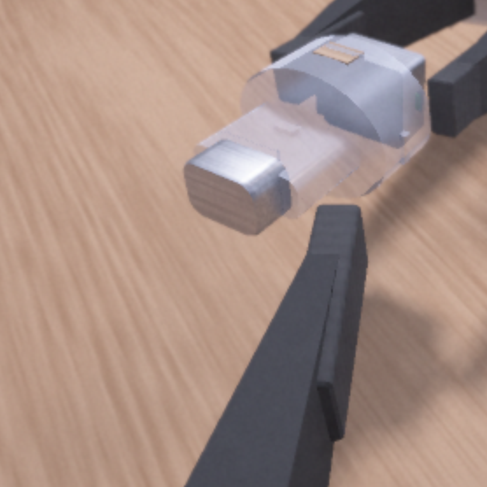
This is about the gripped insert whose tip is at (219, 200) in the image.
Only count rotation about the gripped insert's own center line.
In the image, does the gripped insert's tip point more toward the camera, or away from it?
Toward
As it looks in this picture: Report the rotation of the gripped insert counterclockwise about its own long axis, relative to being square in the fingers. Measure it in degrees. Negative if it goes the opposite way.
-8
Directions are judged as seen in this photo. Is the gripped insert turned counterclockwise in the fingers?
No
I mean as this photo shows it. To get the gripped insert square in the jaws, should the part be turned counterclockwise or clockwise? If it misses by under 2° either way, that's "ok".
Counterclockwise
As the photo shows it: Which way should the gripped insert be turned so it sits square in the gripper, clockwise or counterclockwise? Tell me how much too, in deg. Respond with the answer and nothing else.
8° counterclockwise
